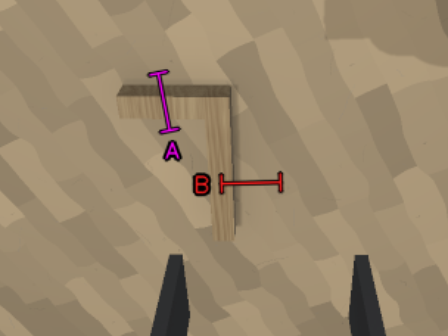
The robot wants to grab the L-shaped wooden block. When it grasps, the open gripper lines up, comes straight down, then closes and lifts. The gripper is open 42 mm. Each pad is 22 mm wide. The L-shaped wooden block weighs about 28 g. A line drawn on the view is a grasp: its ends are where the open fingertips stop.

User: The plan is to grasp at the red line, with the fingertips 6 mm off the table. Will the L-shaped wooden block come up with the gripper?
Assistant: No.
